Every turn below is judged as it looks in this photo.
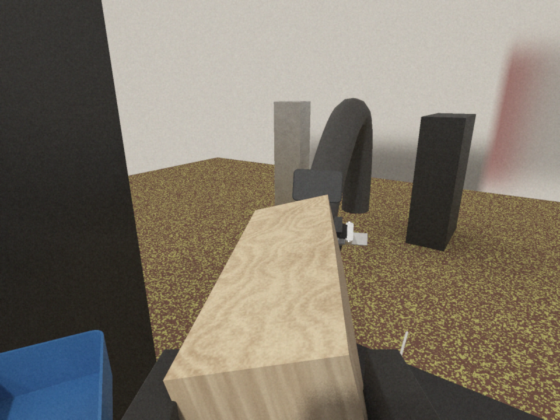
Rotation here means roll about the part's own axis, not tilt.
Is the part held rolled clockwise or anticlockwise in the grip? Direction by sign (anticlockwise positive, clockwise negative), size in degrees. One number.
14
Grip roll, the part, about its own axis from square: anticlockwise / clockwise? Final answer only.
Anticlockwise
